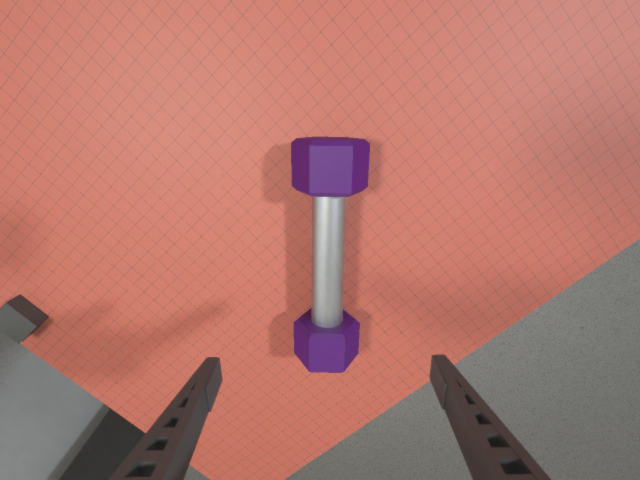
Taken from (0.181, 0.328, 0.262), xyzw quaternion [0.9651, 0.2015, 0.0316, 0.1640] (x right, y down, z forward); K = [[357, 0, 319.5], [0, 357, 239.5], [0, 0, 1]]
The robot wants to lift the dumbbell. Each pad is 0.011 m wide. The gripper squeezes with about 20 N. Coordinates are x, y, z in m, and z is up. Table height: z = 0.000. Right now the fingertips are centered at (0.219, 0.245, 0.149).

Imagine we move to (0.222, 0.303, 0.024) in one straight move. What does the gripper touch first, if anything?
The dumbbell
